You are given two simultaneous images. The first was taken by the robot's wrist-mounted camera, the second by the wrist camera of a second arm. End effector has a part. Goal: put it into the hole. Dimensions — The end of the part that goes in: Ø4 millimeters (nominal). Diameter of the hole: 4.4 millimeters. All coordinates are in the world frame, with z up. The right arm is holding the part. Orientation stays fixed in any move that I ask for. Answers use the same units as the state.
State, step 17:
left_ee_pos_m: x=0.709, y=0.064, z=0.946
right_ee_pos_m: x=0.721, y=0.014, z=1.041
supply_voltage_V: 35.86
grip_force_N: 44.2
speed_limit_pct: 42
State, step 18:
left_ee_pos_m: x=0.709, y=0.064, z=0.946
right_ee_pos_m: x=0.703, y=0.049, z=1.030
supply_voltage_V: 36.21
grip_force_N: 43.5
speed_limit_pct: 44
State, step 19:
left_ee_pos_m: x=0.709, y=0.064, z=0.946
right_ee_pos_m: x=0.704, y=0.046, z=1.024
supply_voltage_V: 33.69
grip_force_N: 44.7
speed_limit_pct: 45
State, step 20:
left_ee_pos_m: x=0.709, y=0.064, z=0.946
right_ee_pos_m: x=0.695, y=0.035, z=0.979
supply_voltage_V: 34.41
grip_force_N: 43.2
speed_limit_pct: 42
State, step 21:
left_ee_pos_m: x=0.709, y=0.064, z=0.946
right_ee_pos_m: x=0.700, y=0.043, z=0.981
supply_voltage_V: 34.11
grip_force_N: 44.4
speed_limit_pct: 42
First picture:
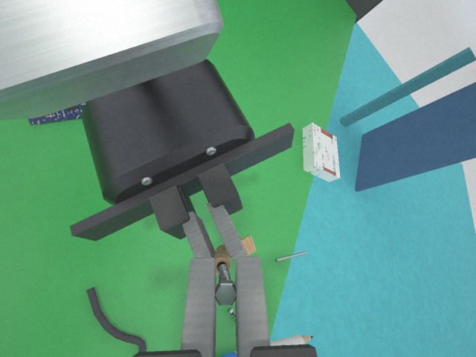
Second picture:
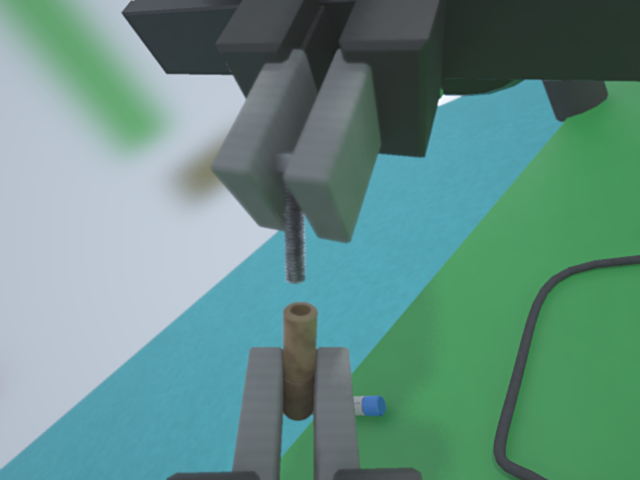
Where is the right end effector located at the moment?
x=0.700, y=0.043, z=0.981
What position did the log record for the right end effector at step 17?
x=0.721, y=0.014, z=1.041
